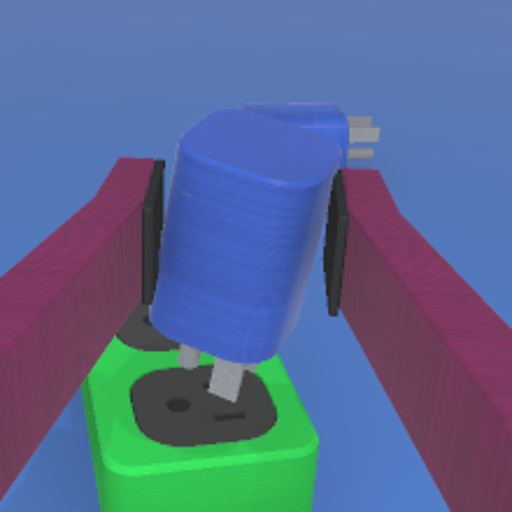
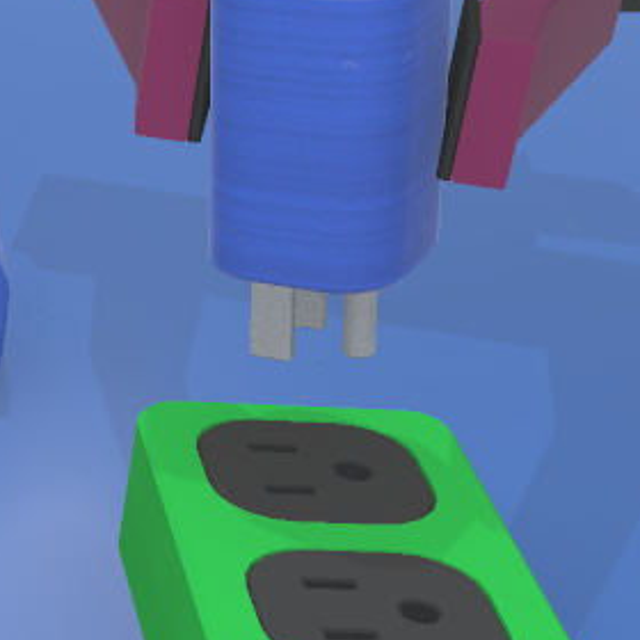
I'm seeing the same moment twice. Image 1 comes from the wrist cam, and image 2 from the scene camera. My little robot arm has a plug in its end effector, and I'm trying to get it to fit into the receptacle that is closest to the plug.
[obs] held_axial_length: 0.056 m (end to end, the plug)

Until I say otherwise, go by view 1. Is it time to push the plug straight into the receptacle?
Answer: No. Tilt the plug's top 8 deg left, pivoting on its bottom. Twist it 34 deg counterclockwise, as seen from its top. Shift the plug 2 mm left and 10 mm away from the camera. Then guide it straight in.
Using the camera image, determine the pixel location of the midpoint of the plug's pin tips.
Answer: (211, 373)
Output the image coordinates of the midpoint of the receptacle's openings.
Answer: (202, 401)
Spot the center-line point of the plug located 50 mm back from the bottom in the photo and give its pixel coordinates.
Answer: (256, 172)
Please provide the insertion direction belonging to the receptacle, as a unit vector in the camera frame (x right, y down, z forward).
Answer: [-0.02, 0.87, 0.48]
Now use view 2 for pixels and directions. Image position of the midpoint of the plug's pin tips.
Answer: (320, 347)
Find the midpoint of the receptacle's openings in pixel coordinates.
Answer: (314, 469)
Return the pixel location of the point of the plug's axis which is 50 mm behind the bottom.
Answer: (331, 14)
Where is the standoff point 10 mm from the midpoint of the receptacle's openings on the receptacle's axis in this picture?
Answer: (326, 409)
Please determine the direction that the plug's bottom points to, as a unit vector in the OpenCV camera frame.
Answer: [0.06, 0.87, 0.48]
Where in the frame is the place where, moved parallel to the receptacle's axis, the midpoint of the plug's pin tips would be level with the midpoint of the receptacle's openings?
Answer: (303, 437)
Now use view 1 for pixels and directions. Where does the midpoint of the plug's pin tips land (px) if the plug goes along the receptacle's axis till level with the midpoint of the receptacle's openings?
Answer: (209, 427)
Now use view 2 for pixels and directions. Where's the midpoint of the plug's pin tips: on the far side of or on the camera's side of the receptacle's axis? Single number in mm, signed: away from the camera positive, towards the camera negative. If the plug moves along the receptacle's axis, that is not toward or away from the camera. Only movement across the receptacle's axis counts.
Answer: 9
